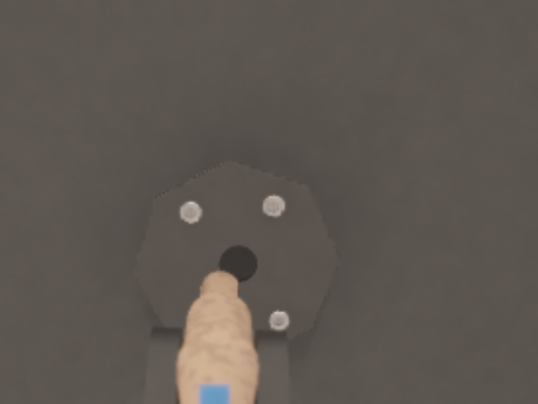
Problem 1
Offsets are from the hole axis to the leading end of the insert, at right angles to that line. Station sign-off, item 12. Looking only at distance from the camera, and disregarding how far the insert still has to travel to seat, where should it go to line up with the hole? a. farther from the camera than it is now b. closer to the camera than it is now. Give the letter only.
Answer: a

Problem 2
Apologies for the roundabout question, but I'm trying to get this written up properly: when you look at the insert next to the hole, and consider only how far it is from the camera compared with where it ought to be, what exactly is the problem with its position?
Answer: It's too close to the camera

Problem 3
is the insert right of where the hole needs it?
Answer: no
